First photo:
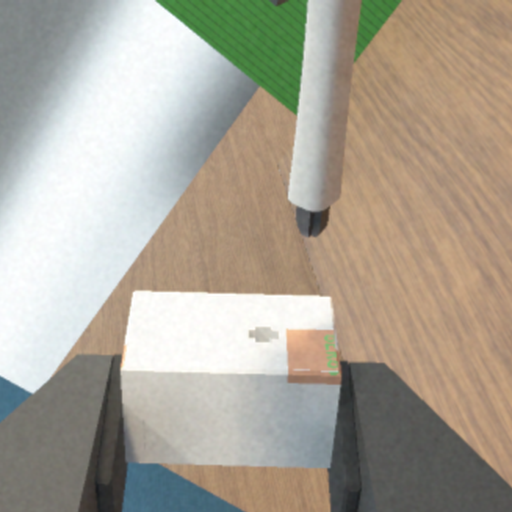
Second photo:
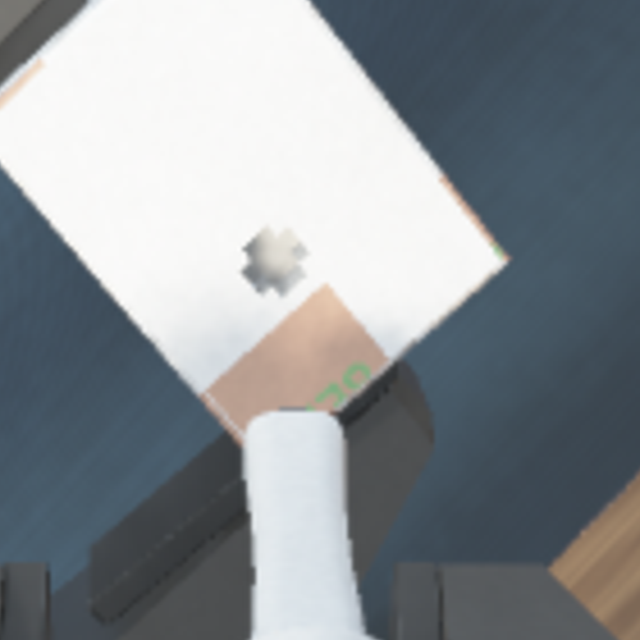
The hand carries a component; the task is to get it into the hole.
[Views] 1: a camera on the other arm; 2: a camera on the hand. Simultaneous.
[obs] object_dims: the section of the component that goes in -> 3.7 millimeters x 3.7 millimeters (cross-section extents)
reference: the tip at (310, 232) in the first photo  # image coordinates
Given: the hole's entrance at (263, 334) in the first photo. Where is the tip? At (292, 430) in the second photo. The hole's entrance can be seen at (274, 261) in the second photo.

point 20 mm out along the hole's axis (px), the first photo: (271, 194)
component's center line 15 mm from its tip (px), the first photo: (323, 113)
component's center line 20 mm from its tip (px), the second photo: (300, 539)
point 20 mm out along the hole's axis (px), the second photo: (313, 316)
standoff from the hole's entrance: 17.6 mm
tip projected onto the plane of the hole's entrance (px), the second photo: (260, 373)
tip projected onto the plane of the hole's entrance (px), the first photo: (299, 355)

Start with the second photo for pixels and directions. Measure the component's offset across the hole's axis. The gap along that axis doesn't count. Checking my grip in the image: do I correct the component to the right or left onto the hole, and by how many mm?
Right, 0.8 mm

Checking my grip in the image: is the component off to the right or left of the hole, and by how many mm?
Left, 0.8 mm

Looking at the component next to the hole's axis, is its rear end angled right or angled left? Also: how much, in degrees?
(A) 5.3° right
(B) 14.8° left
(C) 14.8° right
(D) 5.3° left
D

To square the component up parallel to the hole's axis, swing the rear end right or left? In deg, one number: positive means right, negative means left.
5.3

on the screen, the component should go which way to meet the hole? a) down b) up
b

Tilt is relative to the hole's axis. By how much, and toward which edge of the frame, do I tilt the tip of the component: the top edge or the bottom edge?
4.9° toward the bottom edge

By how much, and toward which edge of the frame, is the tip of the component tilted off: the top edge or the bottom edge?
4.9° toward the top edge

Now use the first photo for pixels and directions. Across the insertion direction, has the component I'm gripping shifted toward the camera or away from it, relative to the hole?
It has shifted toward the camera.

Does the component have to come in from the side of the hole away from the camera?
No
